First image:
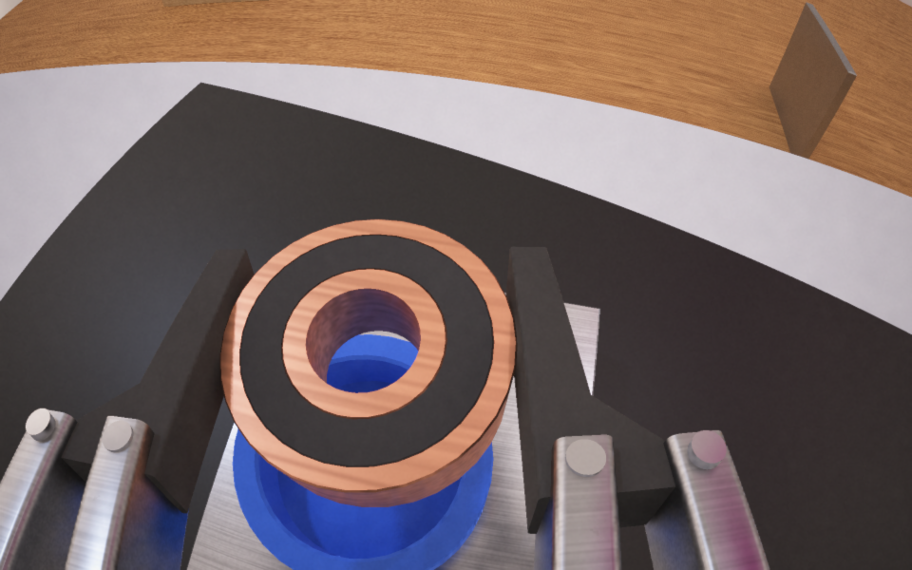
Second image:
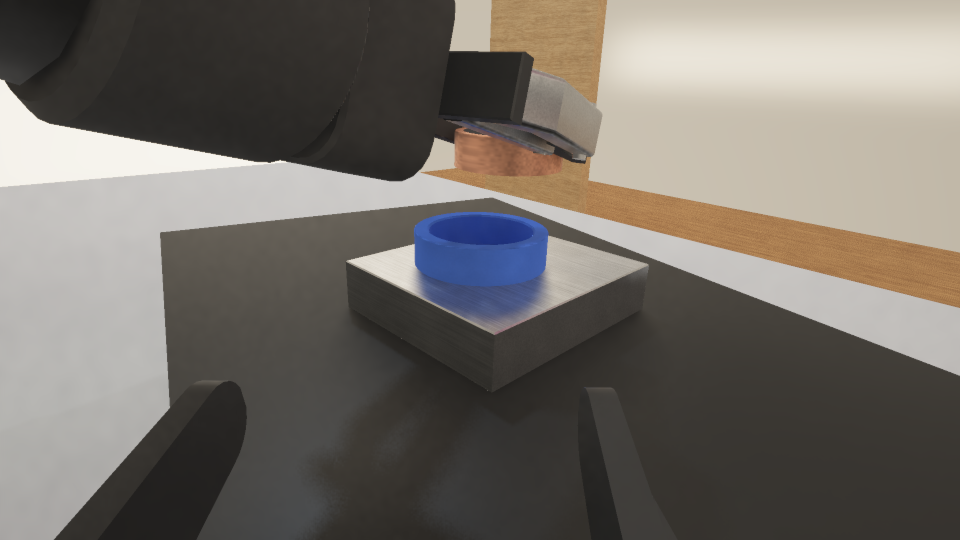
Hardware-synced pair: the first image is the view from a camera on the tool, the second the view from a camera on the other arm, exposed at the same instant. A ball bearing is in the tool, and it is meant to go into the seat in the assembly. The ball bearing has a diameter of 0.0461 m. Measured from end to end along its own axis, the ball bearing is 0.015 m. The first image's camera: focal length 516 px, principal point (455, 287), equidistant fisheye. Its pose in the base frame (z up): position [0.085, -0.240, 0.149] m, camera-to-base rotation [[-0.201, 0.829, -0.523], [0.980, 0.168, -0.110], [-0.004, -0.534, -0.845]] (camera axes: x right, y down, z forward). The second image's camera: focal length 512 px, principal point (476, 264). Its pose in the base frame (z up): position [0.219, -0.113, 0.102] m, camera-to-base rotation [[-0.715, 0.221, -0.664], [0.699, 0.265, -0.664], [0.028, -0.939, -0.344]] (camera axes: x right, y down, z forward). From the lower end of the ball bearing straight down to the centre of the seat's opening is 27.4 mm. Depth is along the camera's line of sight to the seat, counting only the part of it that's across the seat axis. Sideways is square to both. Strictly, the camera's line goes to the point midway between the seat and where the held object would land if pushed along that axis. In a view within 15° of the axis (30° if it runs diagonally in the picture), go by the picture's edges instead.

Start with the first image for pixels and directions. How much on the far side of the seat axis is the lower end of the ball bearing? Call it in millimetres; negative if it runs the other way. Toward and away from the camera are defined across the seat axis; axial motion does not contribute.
2.4
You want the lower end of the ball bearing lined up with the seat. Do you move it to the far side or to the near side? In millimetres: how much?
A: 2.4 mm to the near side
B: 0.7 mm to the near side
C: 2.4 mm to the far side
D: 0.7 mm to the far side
A
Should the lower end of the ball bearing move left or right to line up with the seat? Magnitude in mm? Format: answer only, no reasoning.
10.4 mm left
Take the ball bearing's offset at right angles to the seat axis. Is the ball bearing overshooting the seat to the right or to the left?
right
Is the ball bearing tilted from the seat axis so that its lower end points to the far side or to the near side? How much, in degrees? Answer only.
0°
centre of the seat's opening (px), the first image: (357, 453)
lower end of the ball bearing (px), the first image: (375, 375)
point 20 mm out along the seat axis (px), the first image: (337, 427)
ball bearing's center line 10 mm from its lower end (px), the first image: (366, 351)
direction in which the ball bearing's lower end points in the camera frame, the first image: [0.00, 0.53, 0.85]
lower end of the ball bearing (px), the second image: (507, 166)
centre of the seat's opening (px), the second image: (481, 228)
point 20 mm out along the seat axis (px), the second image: (482, 183)
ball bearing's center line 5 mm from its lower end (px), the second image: (508, 154)
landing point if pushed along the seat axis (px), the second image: (504, 227)
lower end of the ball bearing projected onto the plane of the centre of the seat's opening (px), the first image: (393, 422)
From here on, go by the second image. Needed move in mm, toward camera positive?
2.3 mm
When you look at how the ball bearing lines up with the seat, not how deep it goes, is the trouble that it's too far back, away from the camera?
Yes
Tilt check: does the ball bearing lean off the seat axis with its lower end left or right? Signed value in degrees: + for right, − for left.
0
